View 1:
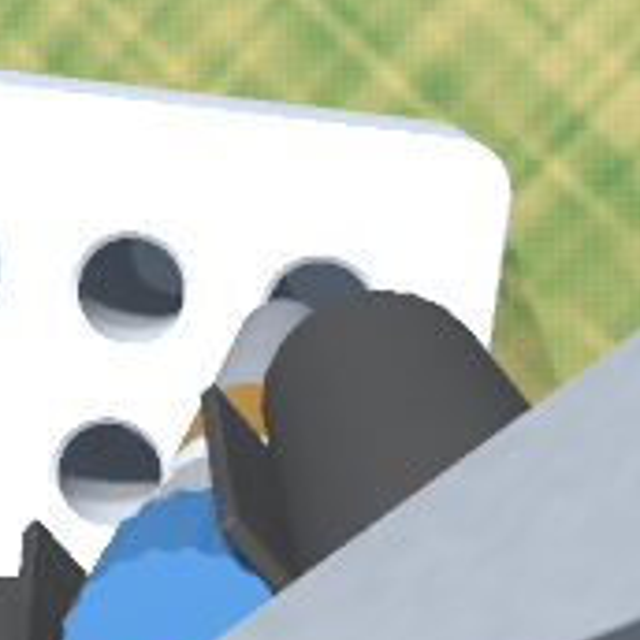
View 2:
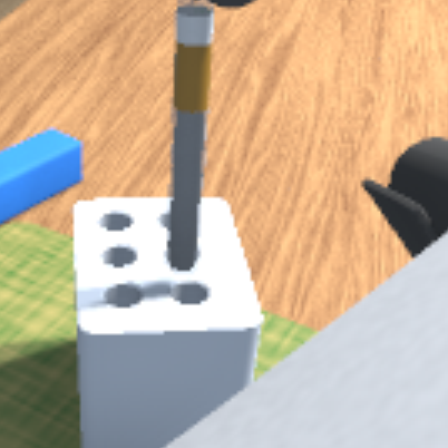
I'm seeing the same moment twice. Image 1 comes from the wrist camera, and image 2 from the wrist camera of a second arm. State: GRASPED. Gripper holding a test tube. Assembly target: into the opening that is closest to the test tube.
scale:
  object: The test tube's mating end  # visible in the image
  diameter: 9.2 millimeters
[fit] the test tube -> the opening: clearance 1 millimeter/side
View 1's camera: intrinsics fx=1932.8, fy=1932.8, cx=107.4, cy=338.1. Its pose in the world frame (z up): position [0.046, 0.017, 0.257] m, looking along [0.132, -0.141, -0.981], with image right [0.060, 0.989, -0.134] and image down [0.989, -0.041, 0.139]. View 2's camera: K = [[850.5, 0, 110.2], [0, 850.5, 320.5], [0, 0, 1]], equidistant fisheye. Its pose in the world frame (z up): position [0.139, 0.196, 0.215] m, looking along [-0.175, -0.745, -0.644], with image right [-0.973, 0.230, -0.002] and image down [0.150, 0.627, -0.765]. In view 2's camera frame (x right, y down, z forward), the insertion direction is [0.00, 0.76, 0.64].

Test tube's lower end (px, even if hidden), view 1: x=283, y=344
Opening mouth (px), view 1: x=320, y=317
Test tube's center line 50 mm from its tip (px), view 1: x=252, y=441
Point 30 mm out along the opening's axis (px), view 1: x=311, y=361
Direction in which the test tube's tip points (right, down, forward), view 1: [0.13, -0.14, 0.98]
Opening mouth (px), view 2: x=189, y=291
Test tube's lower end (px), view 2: x=181, y=266
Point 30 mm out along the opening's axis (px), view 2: x=195, y=204
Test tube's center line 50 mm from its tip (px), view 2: x=190, y=110
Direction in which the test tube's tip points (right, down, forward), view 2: [0.00, 0.76, 0.64]
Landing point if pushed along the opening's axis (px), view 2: x=180, y=285
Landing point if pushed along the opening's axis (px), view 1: x=286, y=334

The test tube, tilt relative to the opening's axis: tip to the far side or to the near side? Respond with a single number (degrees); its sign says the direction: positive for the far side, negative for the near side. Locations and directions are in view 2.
0

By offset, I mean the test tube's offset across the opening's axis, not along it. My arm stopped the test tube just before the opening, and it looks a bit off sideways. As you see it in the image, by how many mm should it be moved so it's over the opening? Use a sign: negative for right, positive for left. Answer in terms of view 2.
-3 mm

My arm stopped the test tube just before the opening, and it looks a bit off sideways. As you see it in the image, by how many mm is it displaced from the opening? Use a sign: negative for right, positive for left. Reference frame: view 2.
+3 mm

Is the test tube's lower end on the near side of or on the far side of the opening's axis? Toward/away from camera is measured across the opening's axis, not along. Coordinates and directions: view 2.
Far side

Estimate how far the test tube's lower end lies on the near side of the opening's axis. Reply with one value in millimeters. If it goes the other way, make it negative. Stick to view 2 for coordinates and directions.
-3

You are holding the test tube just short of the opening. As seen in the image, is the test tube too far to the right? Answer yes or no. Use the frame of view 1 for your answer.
No
